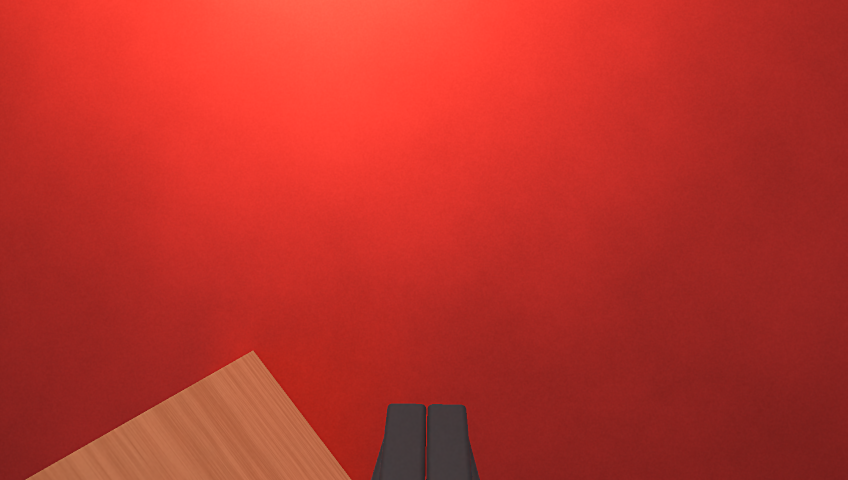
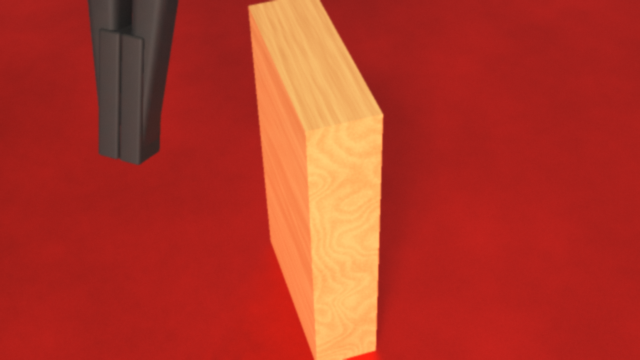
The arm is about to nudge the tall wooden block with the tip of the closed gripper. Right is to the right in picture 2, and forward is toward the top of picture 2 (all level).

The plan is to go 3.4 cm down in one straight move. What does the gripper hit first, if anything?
Nothing
